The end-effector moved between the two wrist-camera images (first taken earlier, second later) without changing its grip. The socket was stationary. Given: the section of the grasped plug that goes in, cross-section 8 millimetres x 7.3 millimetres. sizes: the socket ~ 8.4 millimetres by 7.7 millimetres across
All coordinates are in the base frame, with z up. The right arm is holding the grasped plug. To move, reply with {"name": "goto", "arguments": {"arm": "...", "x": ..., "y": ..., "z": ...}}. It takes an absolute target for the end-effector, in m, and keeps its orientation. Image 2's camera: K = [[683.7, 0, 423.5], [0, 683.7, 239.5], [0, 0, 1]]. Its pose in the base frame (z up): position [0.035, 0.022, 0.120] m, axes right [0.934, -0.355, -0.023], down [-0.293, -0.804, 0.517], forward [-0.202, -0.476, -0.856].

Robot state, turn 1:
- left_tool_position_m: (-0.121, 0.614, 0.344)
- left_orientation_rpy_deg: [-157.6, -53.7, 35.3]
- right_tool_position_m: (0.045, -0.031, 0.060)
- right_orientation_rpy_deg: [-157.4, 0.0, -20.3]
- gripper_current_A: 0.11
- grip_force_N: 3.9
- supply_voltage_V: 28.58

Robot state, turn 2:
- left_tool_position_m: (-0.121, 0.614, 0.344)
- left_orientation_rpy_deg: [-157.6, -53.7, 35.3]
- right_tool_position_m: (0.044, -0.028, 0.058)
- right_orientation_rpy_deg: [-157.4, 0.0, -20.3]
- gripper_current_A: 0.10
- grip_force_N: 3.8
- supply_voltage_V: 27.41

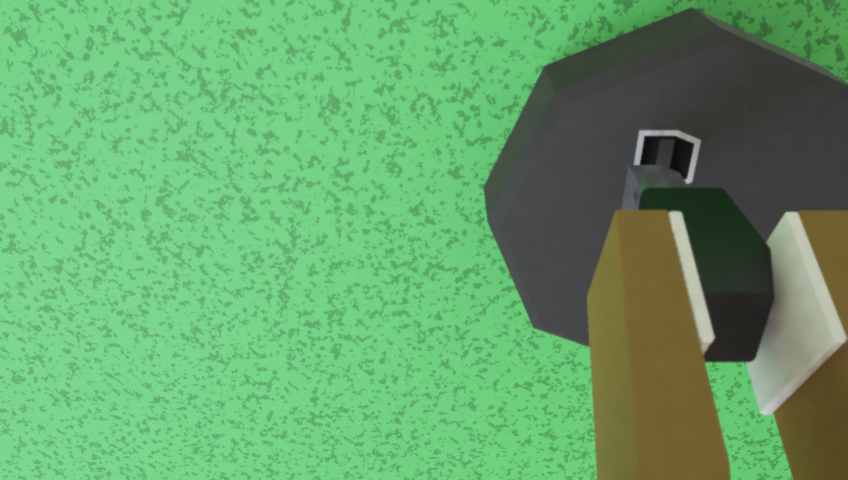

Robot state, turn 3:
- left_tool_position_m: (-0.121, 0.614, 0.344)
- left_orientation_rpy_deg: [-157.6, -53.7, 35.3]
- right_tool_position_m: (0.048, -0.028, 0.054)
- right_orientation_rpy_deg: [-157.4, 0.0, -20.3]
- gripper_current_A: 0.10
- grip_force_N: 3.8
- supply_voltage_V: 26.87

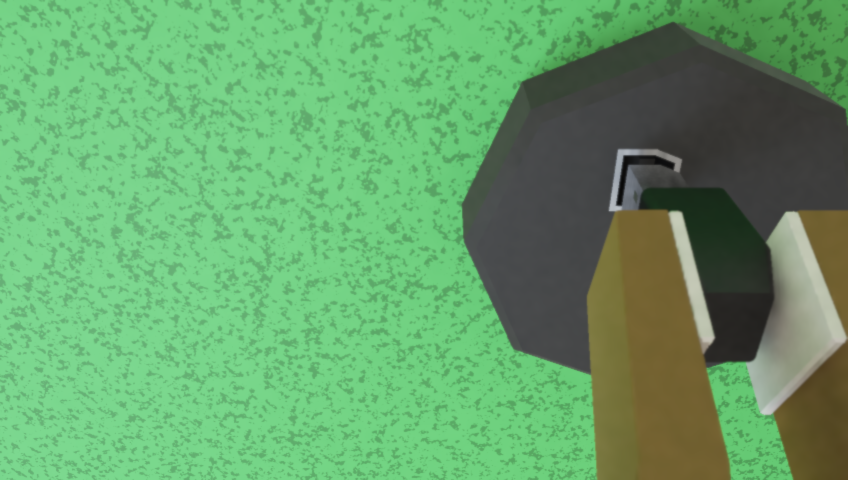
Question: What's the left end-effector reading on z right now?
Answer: 0.344 m
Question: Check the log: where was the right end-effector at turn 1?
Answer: (0.045, -0.031, 0.060)
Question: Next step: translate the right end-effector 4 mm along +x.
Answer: {"name": "goto", "arguments": {"arm": "right", "x": 0.052, "y": -0.028, "z": 0.054}}
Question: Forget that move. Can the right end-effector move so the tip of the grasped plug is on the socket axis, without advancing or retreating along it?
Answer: {"name": "goto", "arguments": {"arm": "right", "x": 0.048, "y": -0.028, "z": 0.054}}
